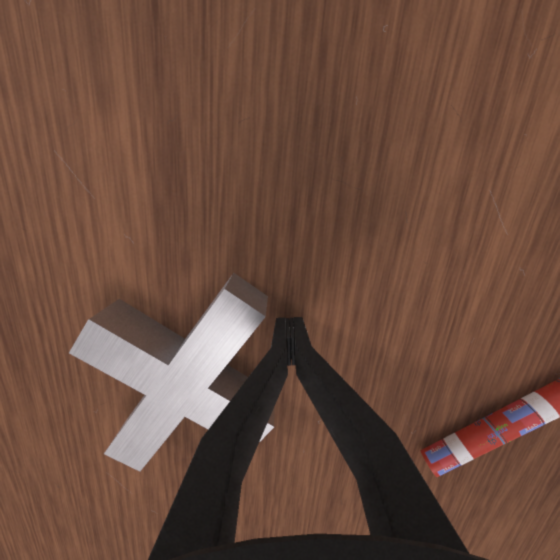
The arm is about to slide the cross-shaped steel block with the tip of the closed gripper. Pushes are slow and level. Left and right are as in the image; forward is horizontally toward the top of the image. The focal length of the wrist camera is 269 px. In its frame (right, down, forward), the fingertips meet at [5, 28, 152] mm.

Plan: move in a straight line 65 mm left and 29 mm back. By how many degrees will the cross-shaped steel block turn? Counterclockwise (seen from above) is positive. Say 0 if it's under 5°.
0
